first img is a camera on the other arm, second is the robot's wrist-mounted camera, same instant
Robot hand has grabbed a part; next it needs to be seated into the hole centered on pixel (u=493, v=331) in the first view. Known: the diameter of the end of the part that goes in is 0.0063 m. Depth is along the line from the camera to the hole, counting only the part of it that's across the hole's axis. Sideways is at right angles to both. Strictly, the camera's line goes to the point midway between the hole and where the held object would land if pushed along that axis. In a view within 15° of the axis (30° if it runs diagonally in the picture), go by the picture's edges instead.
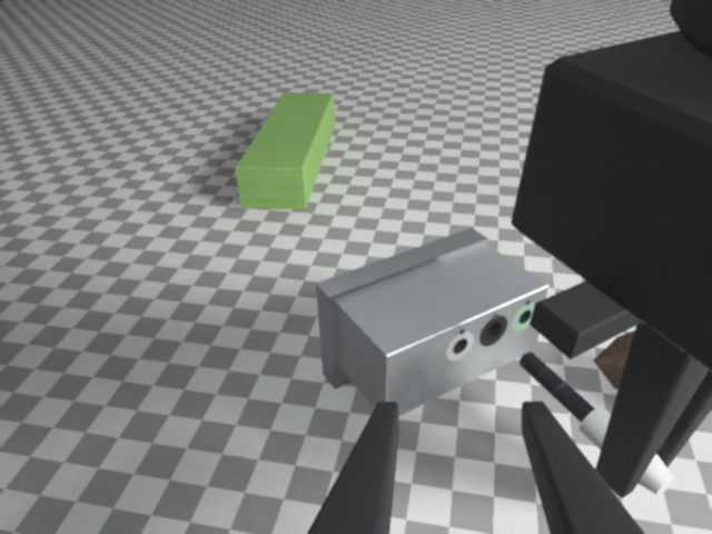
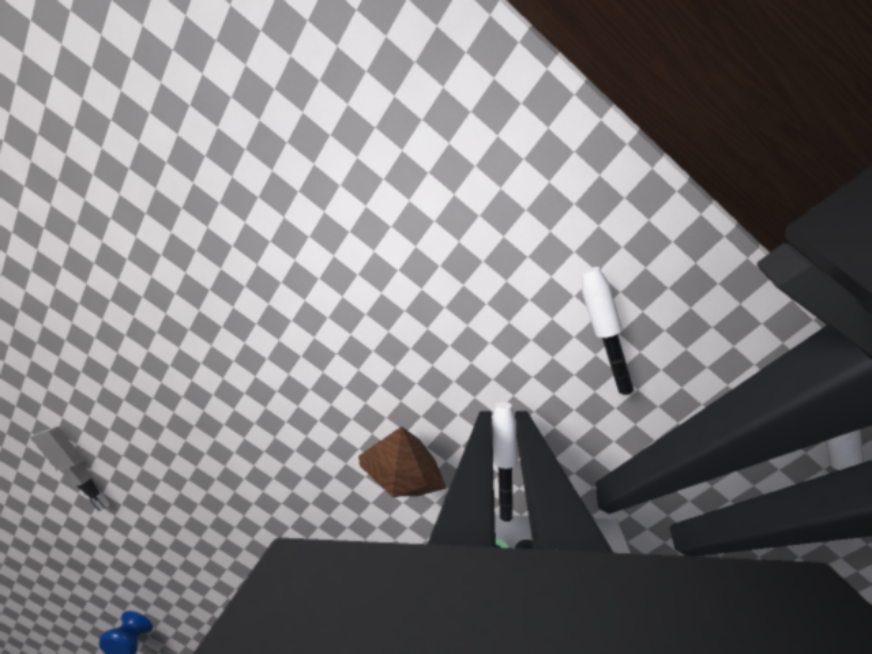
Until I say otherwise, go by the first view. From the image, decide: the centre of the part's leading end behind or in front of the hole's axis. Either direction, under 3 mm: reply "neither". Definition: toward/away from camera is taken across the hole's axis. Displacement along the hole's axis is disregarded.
behind

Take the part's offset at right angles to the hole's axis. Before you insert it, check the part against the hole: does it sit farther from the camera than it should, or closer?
Farther
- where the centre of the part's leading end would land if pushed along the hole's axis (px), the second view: (506, 530)
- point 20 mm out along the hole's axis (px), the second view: (529, 516)
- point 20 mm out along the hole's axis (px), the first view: (536, 366)
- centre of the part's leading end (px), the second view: (506, 518)

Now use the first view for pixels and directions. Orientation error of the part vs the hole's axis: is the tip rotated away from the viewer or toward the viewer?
toward

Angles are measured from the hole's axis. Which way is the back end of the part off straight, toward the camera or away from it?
Away from the camera, by 4.0°.
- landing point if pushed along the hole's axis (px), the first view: (509, 345)
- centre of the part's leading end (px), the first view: (524, 357)

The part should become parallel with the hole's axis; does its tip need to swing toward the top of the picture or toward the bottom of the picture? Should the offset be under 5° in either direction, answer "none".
none

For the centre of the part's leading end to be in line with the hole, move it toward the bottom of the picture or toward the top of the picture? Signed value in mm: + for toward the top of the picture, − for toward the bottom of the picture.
0

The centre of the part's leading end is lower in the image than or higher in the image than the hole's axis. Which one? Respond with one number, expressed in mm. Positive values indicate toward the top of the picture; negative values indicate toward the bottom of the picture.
0
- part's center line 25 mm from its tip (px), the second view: (505, 471)
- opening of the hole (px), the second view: (528, 551)
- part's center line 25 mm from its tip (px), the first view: (579, 407)
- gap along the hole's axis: 7 mm

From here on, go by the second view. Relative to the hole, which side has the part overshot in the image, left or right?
Left

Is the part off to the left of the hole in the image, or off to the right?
It's off to the left.
